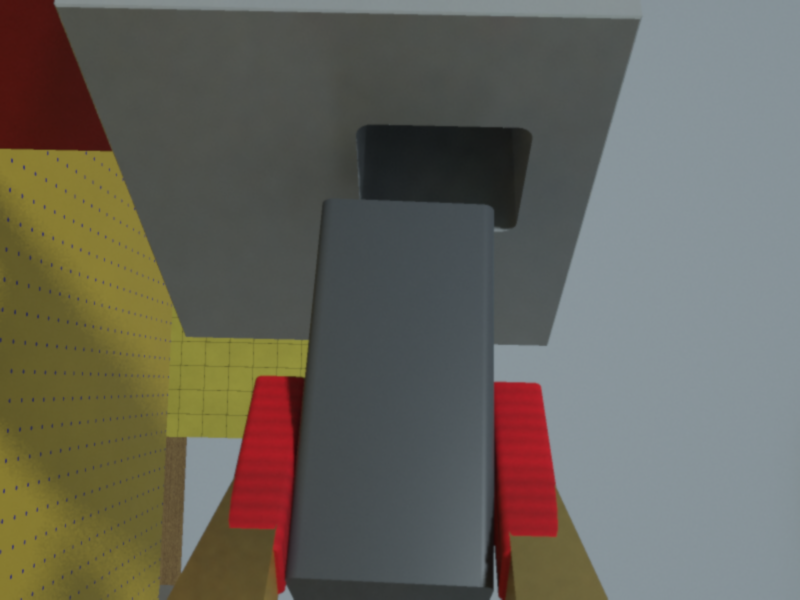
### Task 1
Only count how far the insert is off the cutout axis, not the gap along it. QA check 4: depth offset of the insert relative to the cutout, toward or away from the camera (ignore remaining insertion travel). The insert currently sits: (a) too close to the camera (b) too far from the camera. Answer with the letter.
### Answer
b

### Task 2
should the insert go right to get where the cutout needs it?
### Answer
yes

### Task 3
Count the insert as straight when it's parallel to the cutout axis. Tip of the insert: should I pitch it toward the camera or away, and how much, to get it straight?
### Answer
Away, 3°

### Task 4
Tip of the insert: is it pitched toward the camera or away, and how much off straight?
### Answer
Toward, 3°

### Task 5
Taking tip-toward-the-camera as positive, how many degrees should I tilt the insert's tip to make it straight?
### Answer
-3 degrees
